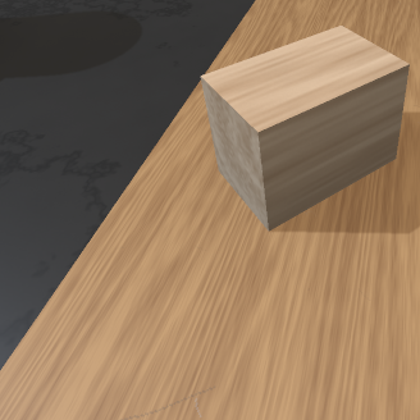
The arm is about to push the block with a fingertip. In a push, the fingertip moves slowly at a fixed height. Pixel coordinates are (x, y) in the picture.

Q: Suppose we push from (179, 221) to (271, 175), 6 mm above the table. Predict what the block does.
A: It slides along with almost no turn.
